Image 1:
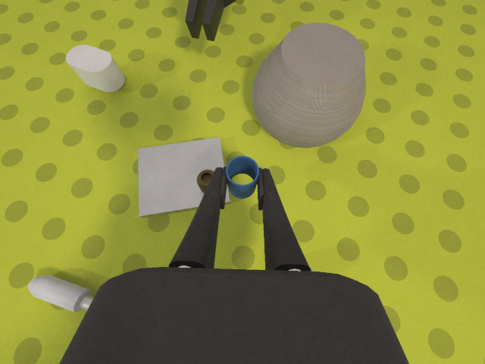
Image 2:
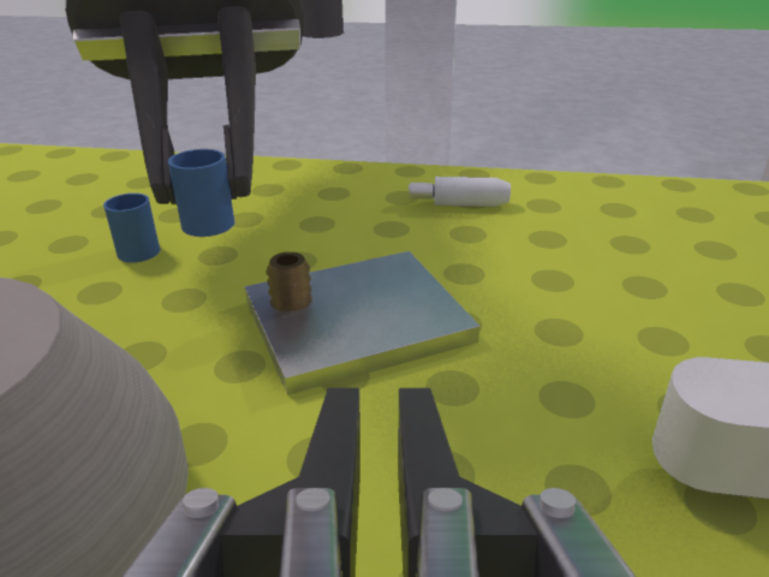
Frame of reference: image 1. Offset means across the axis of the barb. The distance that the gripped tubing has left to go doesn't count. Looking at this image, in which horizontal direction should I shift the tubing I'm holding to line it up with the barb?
To the left.
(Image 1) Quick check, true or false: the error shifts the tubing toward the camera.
True
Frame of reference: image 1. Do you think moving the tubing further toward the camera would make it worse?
Yes
